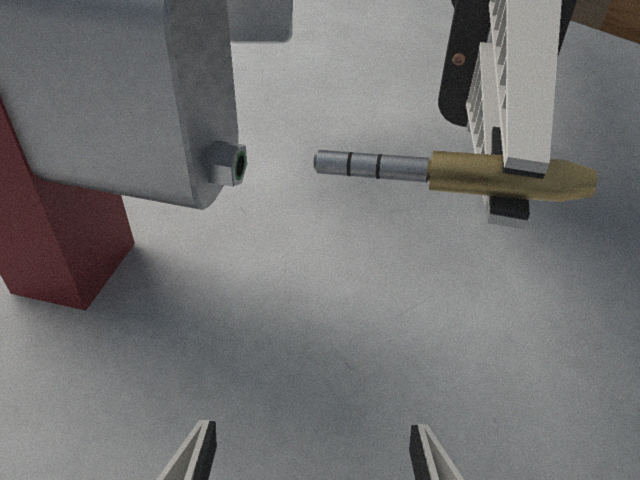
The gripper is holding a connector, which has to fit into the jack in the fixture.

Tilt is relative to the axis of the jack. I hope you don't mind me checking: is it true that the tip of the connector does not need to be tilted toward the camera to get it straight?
No
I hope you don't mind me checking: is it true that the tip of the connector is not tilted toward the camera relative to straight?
Yes
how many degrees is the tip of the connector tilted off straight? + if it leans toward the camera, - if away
-4°
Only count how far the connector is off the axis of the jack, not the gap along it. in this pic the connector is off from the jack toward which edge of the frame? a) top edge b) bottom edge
a
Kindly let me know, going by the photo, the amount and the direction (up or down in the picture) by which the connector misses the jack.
Up, 5 mm
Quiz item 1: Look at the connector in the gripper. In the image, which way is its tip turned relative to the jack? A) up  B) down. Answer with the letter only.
B
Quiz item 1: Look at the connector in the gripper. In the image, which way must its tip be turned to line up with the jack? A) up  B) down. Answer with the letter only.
A
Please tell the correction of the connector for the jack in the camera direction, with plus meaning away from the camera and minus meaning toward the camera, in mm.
+22 mm
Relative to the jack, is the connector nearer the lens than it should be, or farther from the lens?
Nearer
